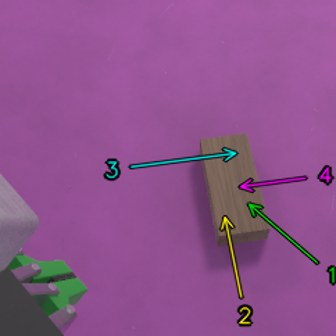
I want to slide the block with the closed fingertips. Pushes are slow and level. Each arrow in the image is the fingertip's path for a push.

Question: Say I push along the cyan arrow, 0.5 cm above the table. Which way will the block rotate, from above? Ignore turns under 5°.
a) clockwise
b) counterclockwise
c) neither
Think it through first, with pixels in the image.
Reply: The push goes from [130, 166] to [235, 153].
In the image, it goes mostly right.
The center of mass is at [232, 187].
The push's line passes above the center of mass.
Pushing right, above the center of mass, turns it clockwise.
Answer: a
